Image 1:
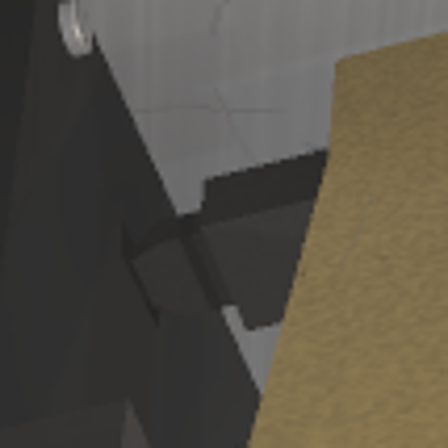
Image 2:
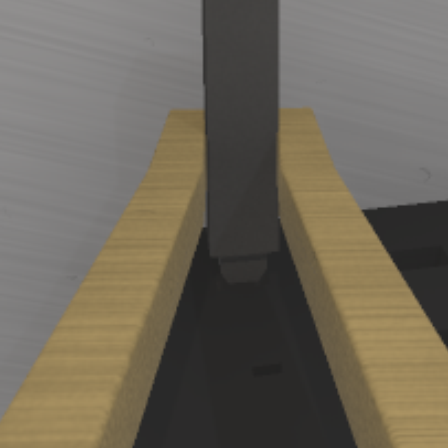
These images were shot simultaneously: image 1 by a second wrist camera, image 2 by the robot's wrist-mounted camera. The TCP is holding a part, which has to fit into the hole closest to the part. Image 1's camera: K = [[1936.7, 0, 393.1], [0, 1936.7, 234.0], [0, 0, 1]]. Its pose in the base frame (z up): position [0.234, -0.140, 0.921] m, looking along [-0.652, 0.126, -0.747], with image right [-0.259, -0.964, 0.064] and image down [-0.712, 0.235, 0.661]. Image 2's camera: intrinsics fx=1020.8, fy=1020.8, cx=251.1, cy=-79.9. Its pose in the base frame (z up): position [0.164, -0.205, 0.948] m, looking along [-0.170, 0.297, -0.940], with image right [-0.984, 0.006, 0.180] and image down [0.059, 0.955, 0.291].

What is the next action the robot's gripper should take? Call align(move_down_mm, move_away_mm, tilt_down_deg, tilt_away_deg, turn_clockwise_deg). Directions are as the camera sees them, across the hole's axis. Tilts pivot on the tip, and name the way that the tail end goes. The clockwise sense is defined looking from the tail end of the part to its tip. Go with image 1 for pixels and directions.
align(0.0, -0.1, 0, 0, -2)
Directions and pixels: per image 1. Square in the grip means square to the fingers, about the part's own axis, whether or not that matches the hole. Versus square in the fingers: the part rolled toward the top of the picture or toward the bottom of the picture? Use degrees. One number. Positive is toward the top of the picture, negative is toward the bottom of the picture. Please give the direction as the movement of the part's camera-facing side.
-7
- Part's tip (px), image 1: (143, 276)
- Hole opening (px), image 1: (141, 276)
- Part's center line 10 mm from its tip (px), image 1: (269, 245)
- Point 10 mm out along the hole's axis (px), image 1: (267, 245)
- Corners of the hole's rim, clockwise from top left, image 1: (122, 220), (160, 297), (159, 332), (120, 253)
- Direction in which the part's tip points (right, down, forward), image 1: [-0.96, 0.24, 0.13]
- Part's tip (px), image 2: (242, 278)
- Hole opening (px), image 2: (242, 279)
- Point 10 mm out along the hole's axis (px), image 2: (241, 225)
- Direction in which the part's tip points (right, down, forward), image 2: [0.01, 0.95, 0.30]
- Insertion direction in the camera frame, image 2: [0.01, 0.95, 0.30]
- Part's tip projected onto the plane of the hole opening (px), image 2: (242, 279)
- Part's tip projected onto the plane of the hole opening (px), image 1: (141, 276)
